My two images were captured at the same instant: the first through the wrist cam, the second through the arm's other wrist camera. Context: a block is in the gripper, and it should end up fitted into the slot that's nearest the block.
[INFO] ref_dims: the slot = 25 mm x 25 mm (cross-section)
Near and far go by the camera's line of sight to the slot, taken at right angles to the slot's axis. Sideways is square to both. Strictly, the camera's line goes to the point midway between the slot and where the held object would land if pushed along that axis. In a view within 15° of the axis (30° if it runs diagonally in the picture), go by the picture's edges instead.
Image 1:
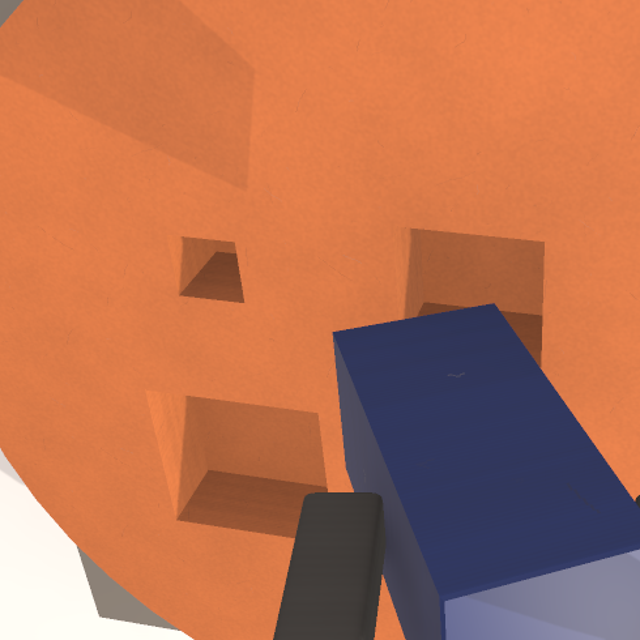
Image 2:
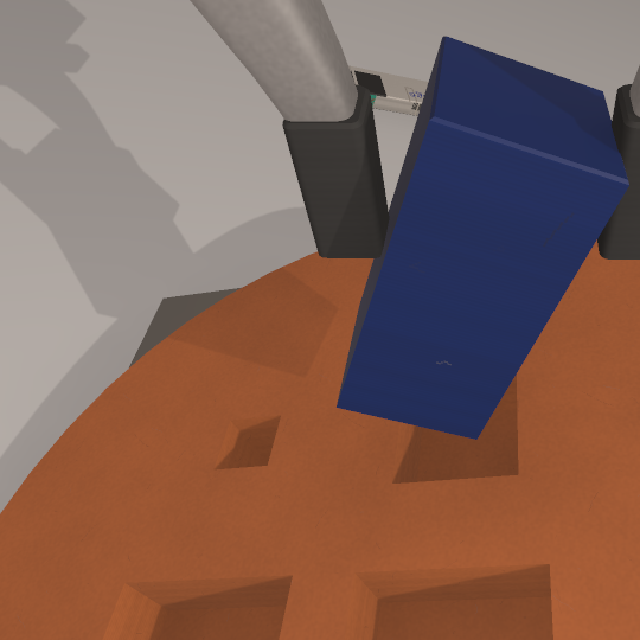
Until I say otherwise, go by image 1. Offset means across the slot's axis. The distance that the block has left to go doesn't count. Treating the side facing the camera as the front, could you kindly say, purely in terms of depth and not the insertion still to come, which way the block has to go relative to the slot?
Toward the front
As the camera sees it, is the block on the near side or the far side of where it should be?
the far side
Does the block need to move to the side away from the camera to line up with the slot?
No
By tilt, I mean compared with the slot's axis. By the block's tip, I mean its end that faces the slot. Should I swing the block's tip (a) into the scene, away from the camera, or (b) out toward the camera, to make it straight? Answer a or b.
b
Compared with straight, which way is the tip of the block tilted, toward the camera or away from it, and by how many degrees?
Away from the camera, 16°
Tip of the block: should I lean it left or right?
Right.
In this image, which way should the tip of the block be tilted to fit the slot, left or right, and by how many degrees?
Right, 27 degrees
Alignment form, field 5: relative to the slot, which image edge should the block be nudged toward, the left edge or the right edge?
Right edge
